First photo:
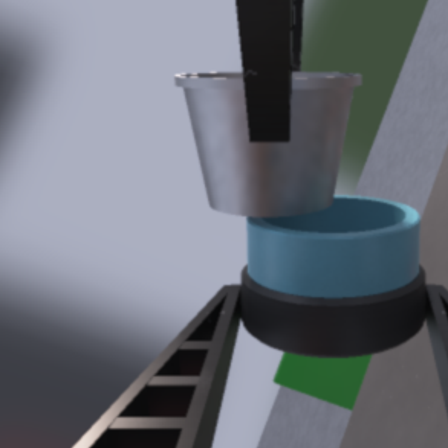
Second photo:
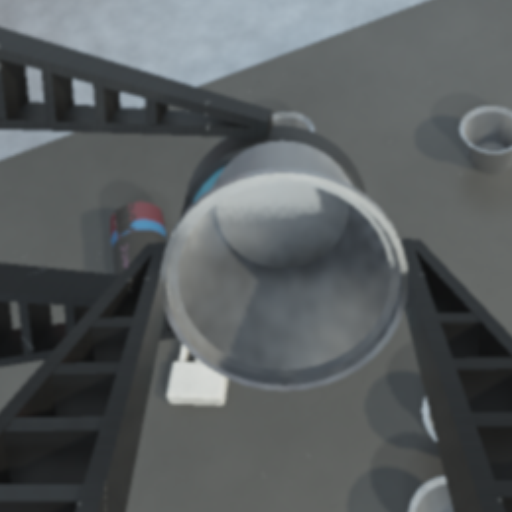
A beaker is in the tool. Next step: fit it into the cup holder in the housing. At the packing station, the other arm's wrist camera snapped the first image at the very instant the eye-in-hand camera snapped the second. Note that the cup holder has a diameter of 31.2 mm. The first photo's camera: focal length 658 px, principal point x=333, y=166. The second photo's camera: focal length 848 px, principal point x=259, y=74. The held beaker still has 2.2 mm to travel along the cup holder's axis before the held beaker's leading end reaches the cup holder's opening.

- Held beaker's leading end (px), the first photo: x=271, y=201
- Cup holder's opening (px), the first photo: x=333, y=213
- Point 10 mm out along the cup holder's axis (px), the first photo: x=333, y=167
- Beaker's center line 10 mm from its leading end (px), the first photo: x=270, y=156
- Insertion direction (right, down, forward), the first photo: [0.00, 0.98, 0.17]
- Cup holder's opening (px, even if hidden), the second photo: x=276, y=264
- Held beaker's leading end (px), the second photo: x=282, y=207
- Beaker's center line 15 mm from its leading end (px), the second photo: x=283, y=247
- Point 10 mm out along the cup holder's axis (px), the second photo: x=276, y=292
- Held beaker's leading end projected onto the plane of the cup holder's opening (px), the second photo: x=282, y=201
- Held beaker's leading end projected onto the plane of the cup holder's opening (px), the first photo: x=271, y=211
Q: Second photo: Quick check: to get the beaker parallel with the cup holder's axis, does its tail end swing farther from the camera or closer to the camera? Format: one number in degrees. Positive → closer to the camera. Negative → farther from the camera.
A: 0
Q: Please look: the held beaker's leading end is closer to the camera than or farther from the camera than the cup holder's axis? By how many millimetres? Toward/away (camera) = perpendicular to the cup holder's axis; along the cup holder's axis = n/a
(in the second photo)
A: 13 mm closer
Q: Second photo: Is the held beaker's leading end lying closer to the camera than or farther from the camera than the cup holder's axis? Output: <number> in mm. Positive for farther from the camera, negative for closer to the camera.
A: -13
